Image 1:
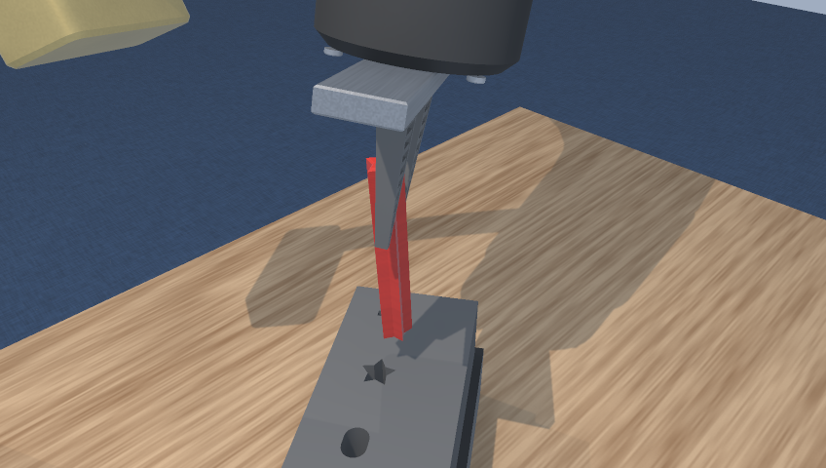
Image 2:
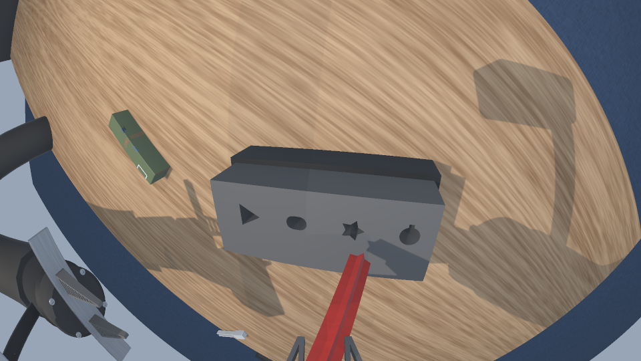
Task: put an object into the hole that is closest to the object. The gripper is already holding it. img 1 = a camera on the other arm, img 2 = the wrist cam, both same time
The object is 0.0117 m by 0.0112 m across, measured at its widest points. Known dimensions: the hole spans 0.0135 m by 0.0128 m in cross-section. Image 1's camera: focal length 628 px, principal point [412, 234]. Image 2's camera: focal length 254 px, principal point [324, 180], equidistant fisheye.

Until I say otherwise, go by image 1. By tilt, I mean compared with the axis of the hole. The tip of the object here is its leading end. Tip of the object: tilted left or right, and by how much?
Right by 2°
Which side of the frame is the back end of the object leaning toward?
Left
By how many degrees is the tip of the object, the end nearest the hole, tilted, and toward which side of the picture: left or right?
2° to the right
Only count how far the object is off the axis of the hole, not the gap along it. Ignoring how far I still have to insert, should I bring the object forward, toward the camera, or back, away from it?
I should bring it forward.
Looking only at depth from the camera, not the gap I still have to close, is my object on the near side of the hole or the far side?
It's on the far side.
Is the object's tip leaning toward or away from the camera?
It's leaning away from the camera.
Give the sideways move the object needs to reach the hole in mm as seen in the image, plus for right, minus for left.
-7.7 mm
